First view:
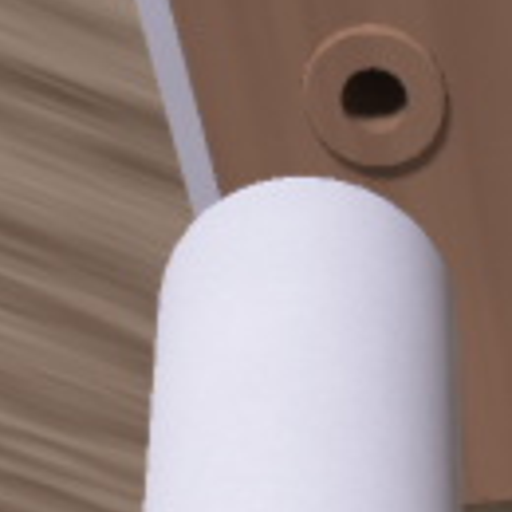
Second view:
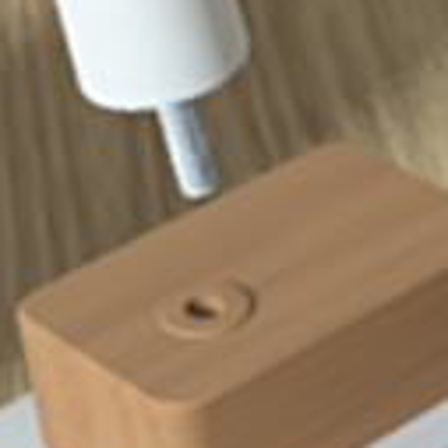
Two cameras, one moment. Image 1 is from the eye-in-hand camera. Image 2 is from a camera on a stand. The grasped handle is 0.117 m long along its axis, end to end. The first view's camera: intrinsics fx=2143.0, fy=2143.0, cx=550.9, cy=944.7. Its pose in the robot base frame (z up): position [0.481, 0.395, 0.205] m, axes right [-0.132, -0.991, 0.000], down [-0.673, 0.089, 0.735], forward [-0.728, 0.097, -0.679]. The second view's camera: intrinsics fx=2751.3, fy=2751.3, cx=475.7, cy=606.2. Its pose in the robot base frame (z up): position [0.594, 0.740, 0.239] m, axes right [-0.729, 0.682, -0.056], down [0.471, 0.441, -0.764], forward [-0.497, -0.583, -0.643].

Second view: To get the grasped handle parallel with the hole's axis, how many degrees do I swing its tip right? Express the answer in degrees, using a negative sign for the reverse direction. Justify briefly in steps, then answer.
Tip at x=200, y=185
20 mm back along its center line: x=168, y=73
If it were straight, that would be at x=184, y=71
The difference has a component of 16.9 px left
At about 6.63 px/mm, that's 16.9 / 6.63 = 2.5 mm
Its tail end leans asin(2.5 / 20) = 7° that way, so its tip points right
So: -7

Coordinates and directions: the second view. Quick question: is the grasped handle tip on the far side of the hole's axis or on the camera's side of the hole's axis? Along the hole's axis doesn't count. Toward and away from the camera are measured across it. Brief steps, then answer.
The second view: tip at x=200, y=185, hole at x=204, y=306
The first view: tip at x=311, y=223, hole at x=374, y=100
Let g be the gap along the axis, d the offset away from the second view's camera, and s the offset to the right in the second view
s ≈ 2.1 mm
In the second view it looks 18.7 mm out along the axis: 0.84 g + 0.55 d = 18.7
In the first view it looks -4.5 mm across the axis (right is positive): 0.96 d - 0.29 s = -4.5
Solving: g = 24.9 mm, d = -4.1 mm
So: camera's side

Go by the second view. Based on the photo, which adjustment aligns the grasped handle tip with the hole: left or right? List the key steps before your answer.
Tip at x=200, y=185, hole at x=204, y=306
Gap along the axis ≈ 25.0 mm
Pushed straight in, it lands at x=219, y=319
Its miss has a component of 12.9 px right
Scale that way ≈ 6.18 px/mm
Offset = 12.9 / 6.18 = 2.1 mm
So: left
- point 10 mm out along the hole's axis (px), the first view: x=369, y=147
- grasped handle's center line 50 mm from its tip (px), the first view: x=305, y=481
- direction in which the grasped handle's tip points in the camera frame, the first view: [-0.07, -0.66, 0.75]
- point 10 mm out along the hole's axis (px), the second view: x=197, y=254
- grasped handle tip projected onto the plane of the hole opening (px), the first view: x=329, y=100

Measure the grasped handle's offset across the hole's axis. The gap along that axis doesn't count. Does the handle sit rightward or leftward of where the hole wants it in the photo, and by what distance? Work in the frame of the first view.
Leftward, 4.5 mm

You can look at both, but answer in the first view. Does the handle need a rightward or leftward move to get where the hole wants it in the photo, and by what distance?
Rightward, 4.5 mm
